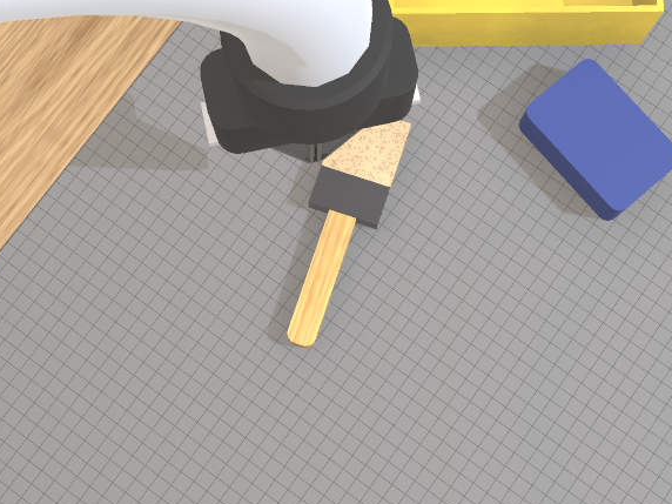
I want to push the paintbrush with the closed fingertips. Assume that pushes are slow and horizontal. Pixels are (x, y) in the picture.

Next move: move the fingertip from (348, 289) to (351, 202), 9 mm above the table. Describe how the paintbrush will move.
It slides along with almost no turn.
